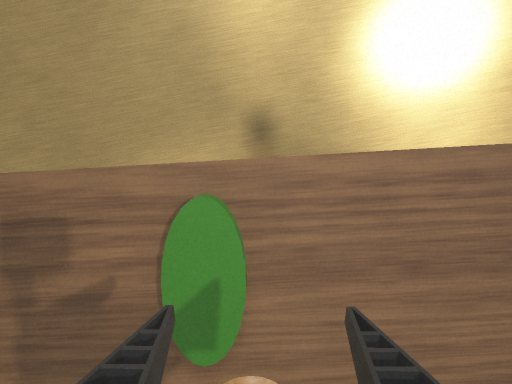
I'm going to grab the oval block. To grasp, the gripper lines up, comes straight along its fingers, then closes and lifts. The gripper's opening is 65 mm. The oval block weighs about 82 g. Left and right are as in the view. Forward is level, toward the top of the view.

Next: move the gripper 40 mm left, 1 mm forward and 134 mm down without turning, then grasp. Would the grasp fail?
No.

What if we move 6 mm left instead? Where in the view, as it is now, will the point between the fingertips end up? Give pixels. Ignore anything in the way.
[243, 313]
